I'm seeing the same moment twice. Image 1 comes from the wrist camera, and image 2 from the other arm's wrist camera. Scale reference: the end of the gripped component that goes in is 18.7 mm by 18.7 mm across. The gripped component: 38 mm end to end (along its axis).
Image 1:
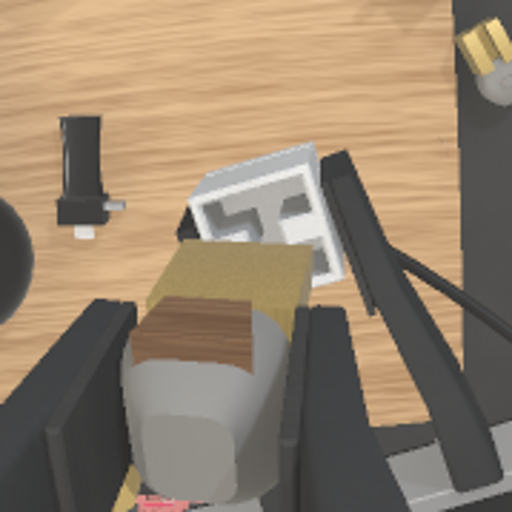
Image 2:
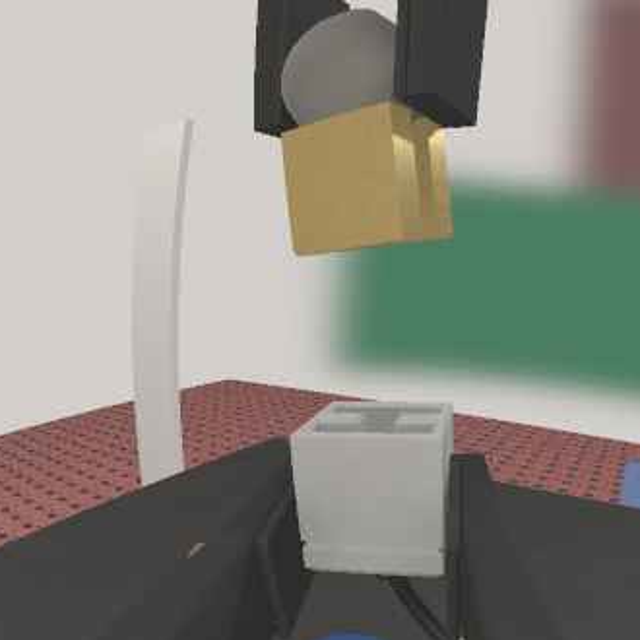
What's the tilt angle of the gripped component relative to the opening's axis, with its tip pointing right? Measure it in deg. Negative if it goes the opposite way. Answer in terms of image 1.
2
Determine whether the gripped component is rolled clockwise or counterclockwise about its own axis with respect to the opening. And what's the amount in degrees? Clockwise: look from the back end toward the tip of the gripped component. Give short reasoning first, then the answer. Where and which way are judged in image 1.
Across its tip, its midline runs from (192, 293) to (309, 300)
Matched to the opening, that would run from (196, 309) to (306, 283)
So it's rolled about 18° clockwise
Answer: clockwise, 18°
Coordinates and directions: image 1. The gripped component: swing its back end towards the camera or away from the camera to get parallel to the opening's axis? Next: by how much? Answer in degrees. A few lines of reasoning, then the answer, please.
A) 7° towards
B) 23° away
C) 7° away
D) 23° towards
If it were straight, the gripped component would be seen about 23° from end-on
It's seen about 30° from end-on
Its back end leans 30 - 23 = 7° away from the camera, so its tip points towards the camera
Answer: A
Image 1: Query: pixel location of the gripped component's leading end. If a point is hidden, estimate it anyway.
(250, 296)
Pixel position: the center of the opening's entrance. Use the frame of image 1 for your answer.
(266, 240)
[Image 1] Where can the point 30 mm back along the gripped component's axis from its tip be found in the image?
(205, 416)
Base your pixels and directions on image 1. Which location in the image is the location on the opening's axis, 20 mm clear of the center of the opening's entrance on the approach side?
(255, 278)
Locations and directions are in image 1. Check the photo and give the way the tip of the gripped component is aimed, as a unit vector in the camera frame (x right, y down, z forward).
[0.07, -0.48, 0.87]
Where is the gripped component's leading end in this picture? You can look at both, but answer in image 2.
(377, 245)
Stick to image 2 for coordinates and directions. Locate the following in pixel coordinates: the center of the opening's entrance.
(378, 416)
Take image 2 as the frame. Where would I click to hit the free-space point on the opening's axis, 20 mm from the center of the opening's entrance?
(376, 294)
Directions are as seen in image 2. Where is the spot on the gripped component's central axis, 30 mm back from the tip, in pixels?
(359, 69)
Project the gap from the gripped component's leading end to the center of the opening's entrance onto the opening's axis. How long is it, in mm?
27.8 mm
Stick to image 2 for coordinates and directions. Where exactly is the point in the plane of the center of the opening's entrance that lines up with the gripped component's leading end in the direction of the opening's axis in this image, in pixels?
(379, 416)
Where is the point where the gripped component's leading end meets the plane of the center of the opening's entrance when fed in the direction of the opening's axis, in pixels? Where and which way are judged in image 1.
(266, 240)
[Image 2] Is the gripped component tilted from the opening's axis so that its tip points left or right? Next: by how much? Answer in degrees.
right, 7°
